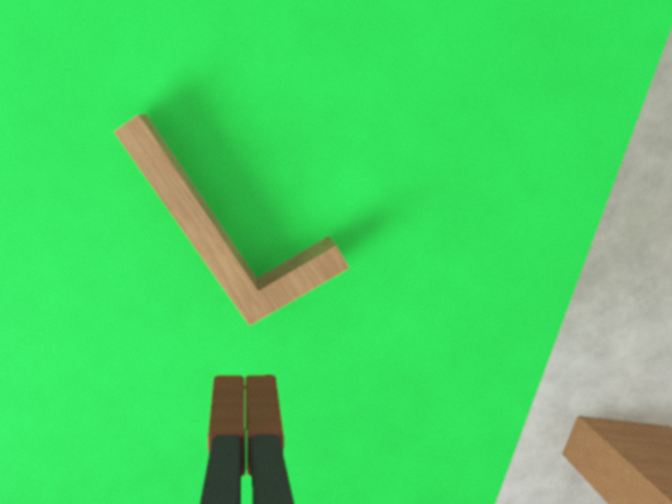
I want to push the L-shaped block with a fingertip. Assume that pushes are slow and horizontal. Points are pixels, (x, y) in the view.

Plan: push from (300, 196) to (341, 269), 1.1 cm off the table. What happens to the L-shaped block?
It slides, and turns clockwise by about 15° (seen from above).
